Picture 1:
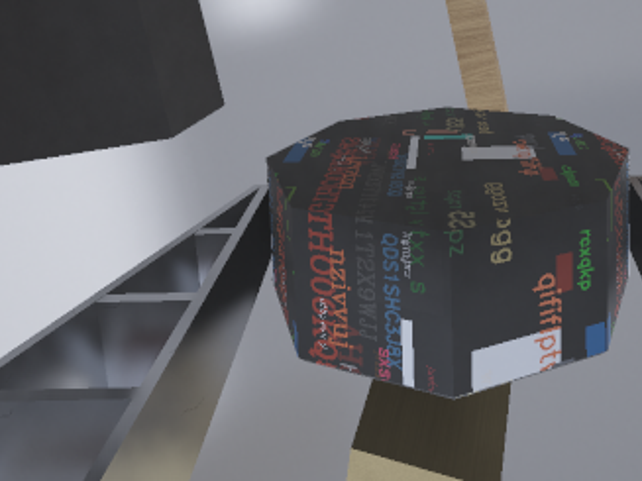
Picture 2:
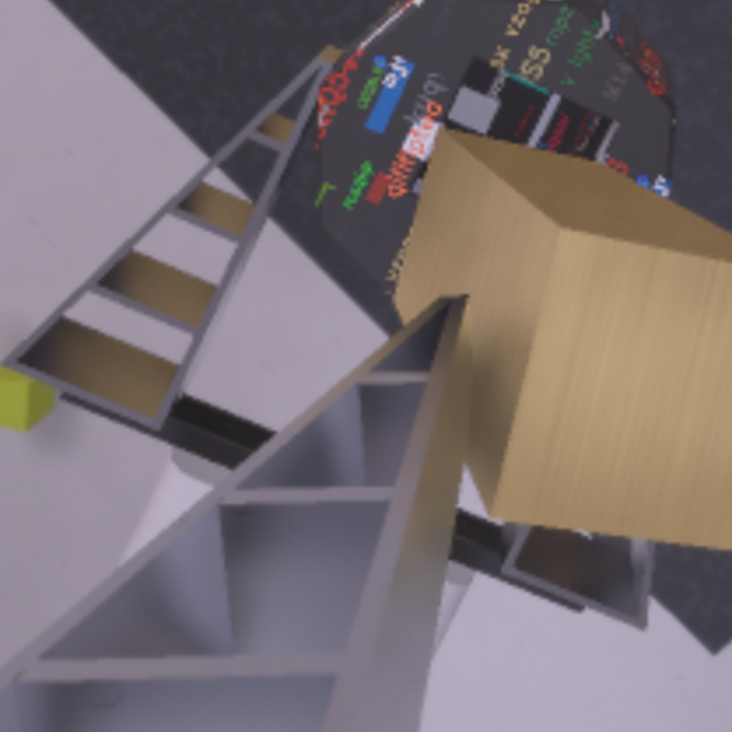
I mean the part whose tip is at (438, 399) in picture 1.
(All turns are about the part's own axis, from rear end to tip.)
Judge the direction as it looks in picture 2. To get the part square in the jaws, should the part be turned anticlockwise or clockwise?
anticlockwise
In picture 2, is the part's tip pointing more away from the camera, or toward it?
away
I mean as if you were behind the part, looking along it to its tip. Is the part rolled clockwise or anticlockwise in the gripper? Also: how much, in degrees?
clockwise, 16 deg
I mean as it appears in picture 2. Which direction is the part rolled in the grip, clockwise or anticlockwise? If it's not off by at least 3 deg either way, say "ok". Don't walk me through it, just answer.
clockwise
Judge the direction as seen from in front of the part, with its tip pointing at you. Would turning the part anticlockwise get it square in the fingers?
no
